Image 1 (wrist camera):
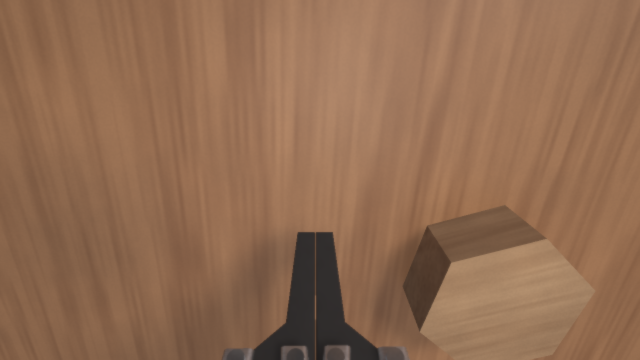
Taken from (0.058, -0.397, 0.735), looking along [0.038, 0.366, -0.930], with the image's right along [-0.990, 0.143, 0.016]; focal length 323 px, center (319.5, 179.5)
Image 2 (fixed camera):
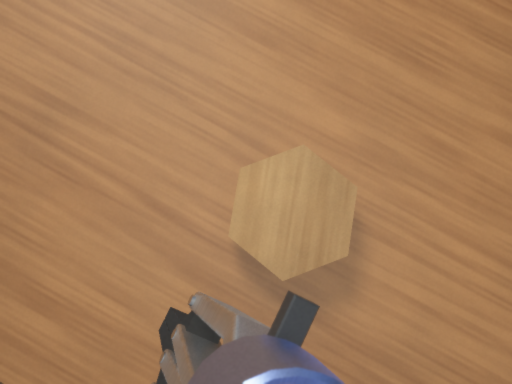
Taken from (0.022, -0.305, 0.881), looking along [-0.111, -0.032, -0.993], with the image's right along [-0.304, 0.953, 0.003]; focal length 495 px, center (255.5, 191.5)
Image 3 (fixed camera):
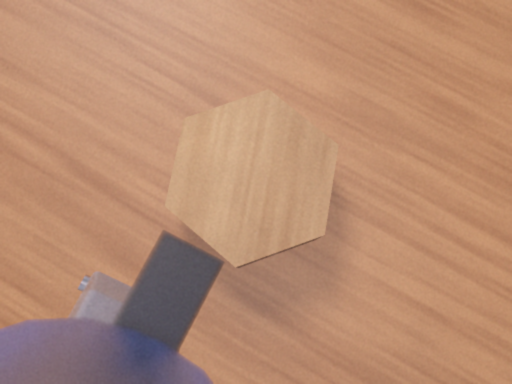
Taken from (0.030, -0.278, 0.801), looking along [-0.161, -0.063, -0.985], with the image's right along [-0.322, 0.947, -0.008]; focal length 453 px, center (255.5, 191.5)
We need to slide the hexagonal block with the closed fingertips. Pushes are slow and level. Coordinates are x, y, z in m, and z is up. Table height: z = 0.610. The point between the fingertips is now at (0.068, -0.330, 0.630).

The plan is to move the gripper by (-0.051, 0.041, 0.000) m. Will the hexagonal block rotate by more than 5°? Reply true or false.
true
